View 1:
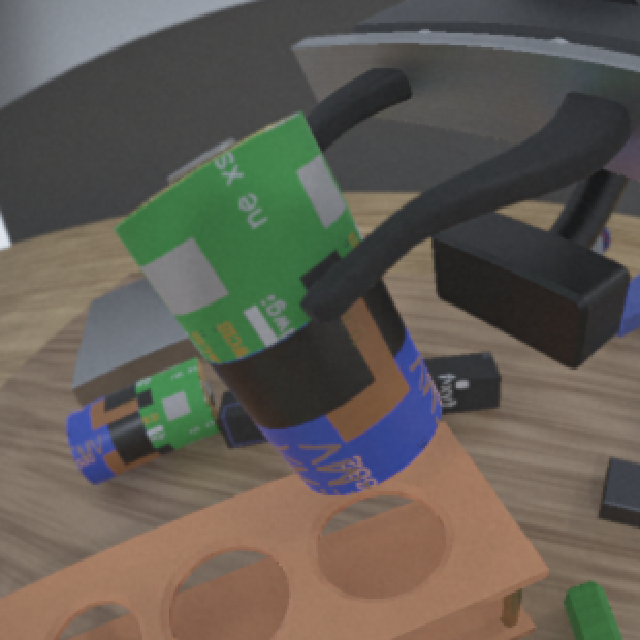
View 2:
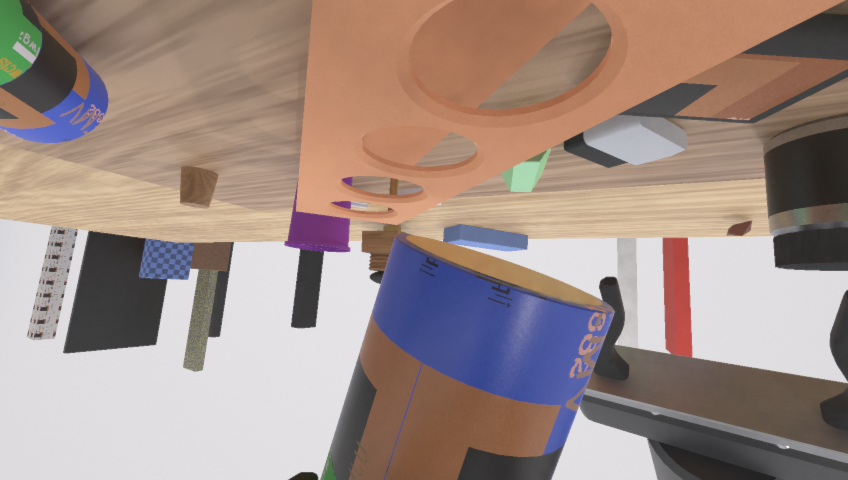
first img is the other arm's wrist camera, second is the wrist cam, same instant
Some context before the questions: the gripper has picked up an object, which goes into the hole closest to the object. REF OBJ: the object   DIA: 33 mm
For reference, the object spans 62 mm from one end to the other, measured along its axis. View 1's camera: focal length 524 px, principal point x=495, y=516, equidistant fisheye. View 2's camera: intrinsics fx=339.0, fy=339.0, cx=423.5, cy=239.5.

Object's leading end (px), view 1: x=367, y=432
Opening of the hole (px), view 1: x=379, y=537
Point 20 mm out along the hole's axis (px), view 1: x=367, y=483
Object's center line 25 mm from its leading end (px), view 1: x=307, y=337
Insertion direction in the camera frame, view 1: [-0.04, 0.62, 0.78]
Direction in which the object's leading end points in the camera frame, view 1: [0.29, 0.58, 0.76]
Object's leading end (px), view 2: x=498, y=265
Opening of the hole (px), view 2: x=503, y=77
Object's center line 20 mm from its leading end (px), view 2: x=458, y=384
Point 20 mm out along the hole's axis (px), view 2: x=498, y=187
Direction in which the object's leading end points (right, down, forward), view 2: [0.30, -0.95, -0.09]
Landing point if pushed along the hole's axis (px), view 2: x=506, y=67
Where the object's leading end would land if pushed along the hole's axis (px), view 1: x=386, y=530

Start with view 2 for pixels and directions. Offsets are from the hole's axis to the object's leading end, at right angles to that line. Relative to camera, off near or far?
Near

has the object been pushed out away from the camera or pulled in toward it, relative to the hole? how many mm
pulled in toward the camera, 2 mm

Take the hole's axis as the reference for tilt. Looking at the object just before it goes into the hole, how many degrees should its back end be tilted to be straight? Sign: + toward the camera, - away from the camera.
+10.2°

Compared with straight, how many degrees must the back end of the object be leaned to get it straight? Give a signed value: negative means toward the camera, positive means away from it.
-10.2°

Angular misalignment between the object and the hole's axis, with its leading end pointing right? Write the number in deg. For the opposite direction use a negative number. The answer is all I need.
+16.0

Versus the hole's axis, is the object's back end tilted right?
No
